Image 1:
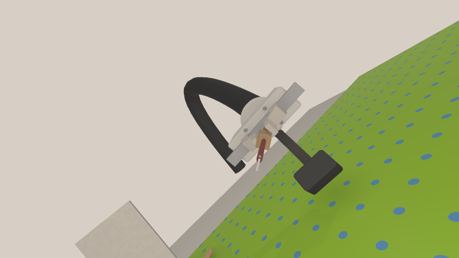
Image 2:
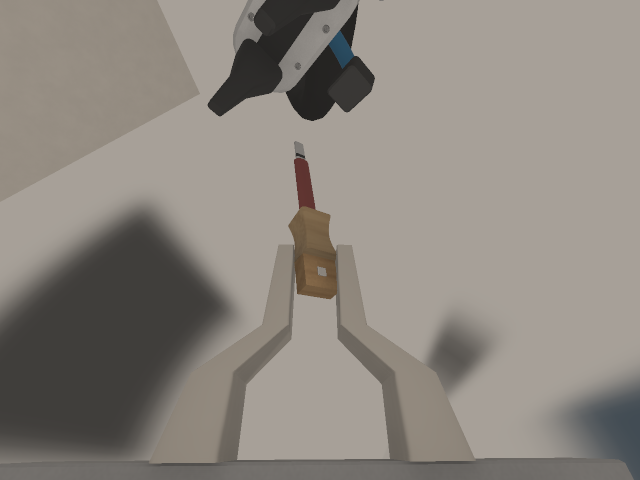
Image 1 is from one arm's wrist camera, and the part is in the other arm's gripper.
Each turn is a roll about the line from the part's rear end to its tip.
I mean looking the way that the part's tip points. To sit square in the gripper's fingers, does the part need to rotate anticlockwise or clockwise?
Anticlockwise
